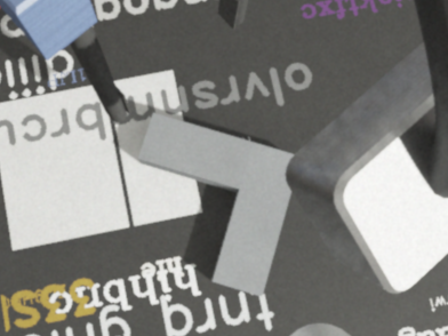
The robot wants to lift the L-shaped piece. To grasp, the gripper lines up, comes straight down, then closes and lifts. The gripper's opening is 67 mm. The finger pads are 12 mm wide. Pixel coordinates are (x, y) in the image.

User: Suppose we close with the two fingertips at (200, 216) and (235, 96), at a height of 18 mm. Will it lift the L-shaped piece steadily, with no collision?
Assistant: No.
